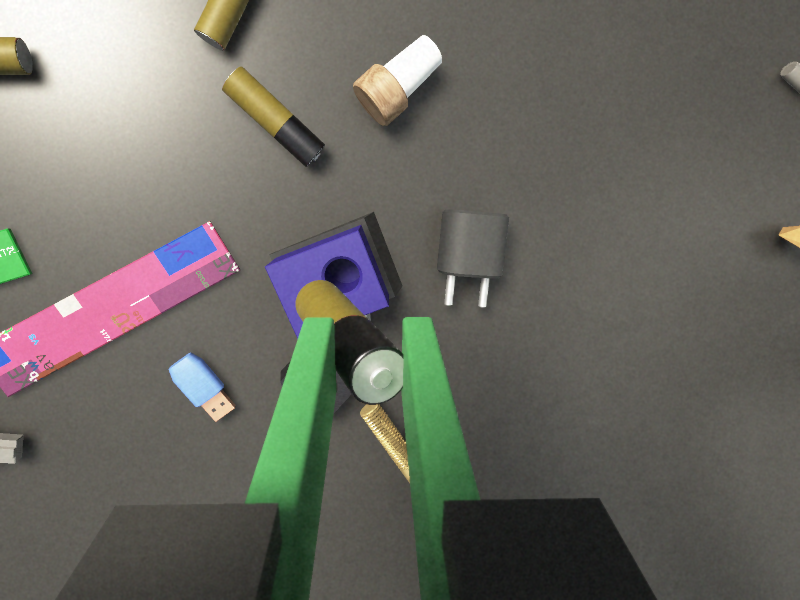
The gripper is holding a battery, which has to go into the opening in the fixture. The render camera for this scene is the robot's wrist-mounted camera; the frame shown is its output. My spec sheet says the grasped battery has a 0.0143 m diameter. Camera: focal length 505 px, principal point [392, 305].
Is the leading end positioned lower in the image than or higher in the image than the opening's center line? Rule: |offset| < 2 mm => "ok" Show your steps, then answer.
Leading end at [318, 302], opening at [341, 276]
Gap along the axis ≈ 75.1 mm
Pushed straight in, it lands at [341, 259]
Its miss has a component of 17.2 px toward the top of the picture
Scale that way ≈ 2.19 px/mm
Offset = 17.2 / 2.19 = 7.9 mm
Final answer: Higher

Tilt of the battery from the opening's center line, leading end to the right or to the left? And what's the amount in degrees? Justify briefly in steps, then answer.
Leading end at [318, 302]
50 mm back along its center line: [380, 377]
If it were straight, that would be at [286, 363]
The difference has a component of 91.2 px to the right
At about 4.68 px/mm, that's 91.2 / 4.68 = 19.5 mm
Its tail end leans asin(19.5 / 50) = 23° that way, so its leading end points to the left
Final answer: Left, 23 deg

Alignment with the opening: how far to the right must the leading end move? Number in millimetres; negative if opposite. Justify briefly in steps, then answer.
Leading end at [318, 302], opening at [341, 276]
Gap along the axis ≈ 75.1 mm
Pushed straight in, it lands at [341, 259]
Its miss has a component of 0.4 px to the left
Scale that way ≈ 2.23 px/mm
Offset = 0.4 / 2.23 = 0.2 mm
Final answer: 0.2

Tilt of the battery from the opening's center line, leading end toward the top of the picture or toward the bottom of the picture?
Up

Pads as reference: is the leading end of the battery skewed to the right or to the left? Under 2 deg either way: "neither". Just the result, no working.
Left
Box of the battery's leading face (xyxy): [295, 279, 340, 323]
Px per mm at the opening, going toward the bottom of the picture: 2.2
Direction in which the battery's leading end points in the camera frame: [-0.40, -0.33, 0.86]
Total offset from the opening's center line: 7.8 mm
